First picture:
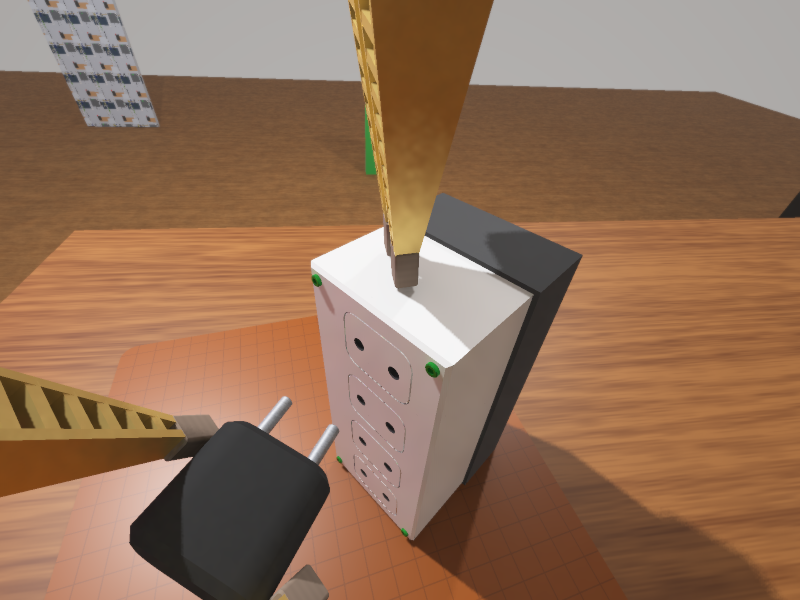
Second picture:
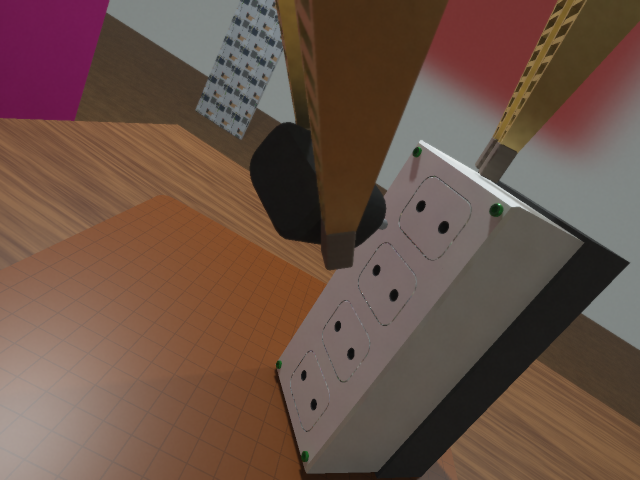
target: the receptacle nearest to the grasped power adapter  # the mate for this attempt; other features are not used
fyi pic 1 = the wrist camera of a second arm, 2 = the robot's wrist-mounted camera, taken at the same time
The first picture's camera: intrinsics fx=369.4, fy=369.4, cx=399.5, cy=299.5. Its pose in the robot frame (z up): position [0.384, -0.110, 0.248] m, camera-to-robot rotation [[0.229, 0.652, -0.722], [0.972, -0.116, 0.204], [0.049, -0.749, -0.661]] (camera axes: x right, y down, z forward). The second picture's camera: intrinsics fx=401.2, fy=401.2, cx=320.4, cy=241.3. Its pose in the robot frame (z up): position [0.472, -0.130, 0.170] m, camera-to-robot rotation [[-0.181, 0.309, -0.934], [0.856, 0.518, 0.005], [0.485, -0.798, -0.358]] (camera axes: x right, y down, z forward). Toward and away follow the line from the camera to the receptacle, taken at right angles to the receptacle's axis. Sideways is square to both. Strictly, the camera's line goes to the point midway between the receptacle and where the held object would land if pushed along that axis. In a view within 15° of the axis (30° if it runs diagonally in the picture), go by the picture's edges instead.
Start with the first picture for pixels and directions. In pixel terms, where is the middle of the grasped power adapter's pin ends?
(311, 413)
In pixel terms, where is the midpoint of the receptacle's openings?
(375, 358)
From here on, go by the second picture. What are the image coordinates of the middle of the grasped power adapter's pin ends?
(371, 207)
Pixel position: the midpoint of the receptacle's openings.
(431, 216)
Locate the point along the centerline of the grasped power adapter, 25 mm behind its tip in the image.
(335, 195)
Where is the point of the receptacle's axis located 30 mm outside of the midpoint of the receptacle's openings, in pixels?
(380, 193)
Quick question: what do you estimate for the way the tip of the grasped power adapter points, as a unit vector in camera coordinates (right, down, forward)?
[0.62, 0.10, 0.78]
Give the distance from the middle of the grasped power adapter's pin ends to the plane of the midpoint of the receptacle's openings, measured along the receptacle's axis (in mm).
29.0 mm
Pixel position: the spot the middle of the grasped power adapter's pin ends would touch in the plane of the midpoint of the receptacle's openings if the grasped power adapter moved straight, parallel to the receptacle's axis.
(420, 227)
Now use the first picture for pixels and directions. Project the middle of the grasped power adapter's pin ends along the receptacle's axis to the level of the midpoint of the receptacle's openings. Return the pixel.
(373, 367)
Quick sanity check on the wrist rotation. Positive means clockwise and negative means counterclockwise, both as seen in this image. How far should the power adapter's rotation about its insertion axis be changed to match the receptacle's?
-13.6°
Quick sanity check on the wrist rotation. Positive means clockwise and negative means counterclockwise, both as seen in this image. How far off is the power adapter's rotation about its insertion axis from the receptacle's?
13.6°
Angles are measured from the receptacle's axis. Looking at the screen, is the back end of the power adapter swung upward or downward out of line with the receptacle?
downward
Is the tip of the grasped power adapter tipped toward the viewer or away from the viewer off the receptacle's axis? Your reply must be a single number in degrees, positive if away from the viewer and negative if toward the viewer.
14.4
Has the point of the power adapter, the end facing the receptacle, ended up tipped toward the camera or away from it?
Away from it
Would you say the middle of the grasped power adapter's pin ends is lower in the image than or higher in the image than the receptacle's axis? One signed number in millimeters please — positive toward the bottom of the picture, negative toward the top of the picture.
2.2
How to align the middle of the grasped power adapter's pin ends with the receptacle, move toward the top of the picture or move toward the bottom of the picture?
up
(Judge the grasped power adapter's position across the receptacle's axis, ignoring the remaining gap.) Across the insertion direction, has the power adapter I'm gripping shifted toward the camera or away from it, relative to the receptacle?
It has shifted away from the camera.
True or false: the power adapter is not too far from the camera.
False
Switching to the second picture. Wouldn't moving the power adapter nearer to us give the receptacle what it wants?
Yes
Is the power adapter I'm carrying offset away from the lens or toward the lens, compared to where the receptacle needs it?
It's offset away from the lens.
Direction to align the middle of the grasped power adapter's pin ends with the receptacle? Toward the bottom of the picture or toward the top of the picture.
up
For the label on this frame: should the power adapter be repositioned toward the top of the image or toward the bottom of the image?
Top
